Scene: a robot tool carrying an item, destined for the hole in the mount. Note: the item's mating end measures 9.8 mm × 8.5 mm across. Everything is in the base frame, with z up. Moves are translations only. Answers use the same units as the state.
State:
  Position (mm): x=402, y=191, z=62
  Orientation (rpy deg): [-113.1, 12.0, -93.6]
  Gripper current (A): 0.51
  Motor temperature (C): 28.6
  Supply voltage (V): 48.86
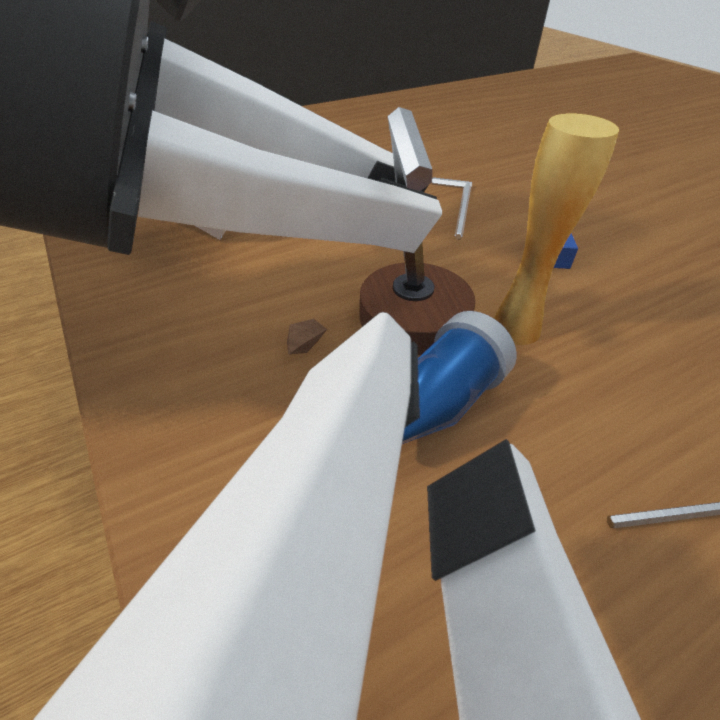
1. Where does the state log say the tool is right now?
x=402, y=191, z=62

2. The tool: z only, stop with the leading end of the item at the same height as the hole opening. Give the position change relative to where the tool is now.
x=0, y=0, z=-2

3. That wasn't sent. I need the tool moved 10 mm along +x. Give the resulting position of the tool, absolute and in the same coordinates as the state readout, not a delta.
x=412, y=191, z=62
